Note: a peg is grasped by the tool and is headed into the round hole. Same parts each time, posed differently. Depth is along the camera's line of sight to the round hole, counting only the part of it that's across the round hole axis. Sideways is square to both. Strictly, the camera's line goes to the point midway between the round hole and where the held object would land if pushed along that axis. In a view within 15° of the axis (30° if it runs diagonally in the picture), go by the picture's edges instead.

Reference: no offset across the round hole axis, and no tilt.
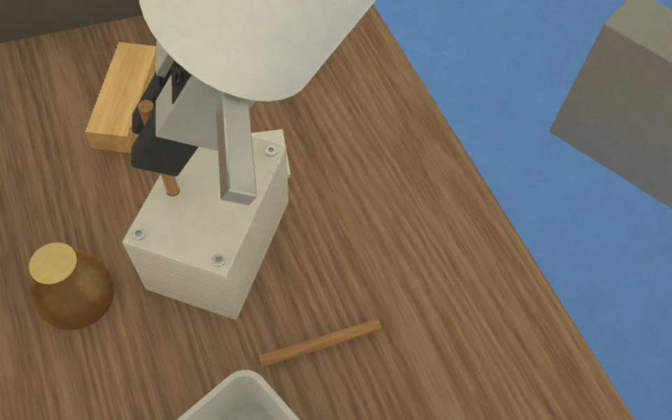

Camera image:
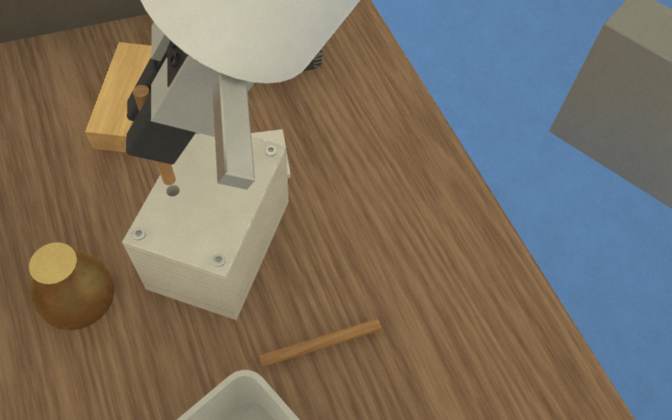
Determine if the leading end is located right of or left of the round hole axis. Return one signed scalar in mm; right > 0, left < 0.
-0.1

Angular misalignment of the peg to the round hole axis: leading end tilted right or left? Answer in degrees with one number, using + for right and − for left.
0

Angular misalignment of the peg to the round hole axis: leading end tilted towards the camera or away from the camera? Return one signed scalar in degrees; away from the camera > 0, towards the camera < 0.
0

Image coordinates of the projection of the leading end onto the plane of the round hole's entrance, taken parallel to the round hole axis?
(172, 190)

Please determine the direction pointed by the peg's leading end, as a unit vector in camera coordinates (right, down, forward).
[-0.04, 0.51, 0.86]

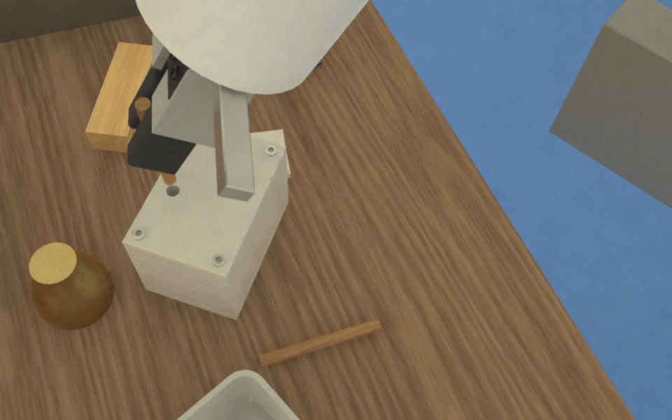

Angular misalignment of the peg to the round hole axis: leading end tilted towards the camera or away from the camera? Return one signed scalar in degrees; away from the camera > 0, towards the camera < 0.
5

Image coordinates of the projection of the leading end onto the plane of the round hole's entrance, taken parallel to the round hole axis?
(172, 187)

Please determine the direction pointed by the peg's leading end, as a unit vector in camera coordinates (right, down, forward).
[-0.05, 0.42, 0.91]

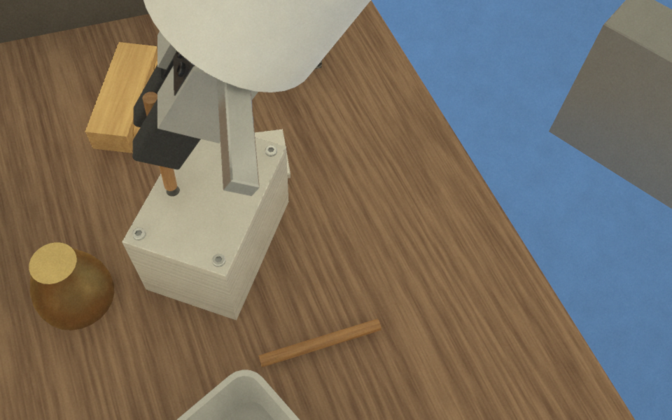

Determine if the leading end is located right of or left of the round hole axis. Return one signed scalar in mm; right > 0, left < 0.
-0.3

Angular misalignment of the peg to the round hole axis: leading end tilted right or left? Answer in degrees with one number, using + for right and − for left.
-3

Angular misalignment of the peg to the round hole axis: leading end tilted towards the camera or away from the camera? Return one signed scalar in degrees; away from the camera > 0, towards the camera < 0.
0

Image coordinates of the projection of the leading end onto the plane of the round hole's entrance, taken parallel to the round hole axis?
(171, 188)

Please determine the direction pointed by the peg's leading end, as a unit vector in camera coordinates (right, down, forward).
[-0.08, 0.52, 0.85]

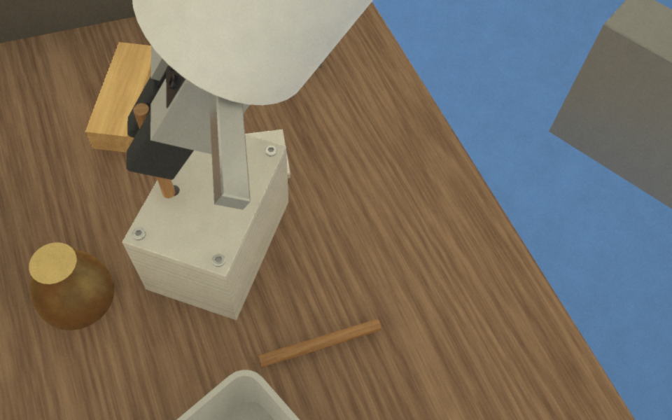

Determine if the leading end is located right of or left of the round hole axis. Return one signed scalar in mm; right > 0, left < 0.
-2.0

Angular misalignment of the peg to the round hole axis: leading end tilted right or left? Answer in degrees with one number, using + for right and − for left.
0

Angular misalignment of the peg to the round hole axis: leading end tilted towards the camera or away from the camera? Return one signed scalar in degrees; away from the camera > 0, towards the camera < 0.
0

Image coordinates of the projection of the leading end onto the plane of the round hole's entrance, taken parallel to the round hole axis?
(168, 193)

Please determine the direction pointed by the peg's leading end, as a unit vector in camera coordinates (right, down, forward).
[-0.04, 0.50, 0.86]

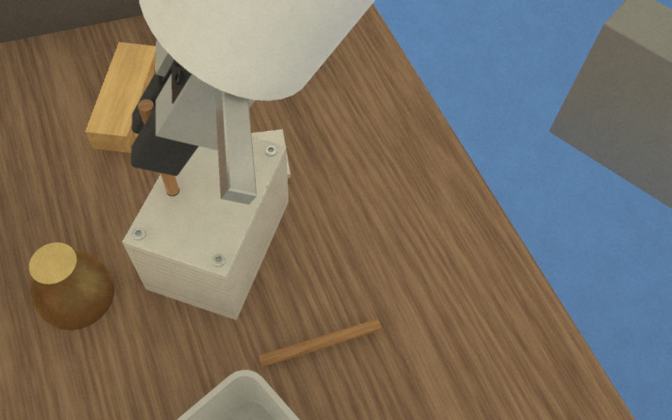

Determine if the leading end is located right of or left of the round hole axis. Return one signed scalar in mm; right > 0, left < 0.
0.0

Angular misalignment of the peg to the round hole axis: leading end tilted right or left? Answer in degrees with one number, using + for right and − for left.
0

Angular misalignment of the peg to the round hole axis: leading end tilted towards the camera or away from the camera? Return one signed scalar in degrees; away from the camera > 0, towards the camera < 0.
0

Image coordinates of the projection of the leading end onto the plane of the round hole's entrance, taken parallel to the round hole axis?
(172, 190)

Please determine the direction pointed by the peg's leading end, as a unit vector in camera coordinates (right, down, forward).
[-0.04, 0.51, 0.86]

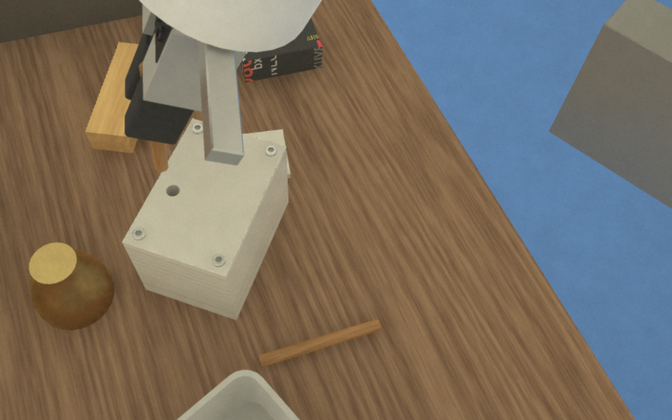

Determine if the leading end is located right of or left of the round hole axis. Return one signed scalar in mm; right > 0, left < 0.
-1.5

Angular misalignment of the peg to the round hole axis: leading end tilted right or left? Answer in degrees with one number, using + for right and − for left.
-6

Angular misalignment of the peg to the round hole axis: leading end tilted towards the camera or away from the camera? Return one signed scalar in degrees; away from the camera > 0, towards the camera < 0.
-1

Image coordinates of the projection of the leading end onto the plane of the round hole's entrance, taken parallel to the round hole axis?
(169, 191)

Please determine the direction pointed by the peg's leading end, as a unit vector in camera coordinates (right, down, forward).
[-0.13, 0.54, 0.83]

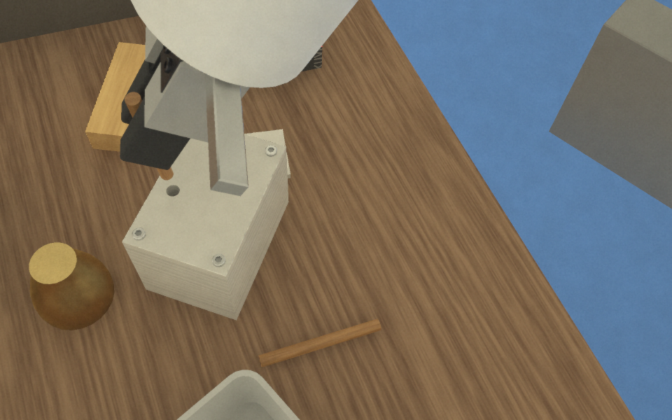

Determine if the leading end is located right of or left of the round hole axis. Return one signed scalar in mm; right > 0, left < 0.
-0.3

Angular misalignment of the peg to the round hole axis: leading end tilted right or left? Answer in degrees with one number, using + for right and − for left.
3

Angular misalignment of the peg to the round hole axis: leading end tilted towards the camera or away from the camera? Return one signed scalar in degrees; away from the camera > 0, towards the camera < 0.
5

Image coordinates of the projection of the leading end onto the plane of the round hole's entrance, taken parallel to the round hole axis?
(171, 187)

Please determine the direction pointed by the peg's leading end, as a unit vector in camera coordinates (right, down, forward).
[-0.02, 0.41, 0.91]
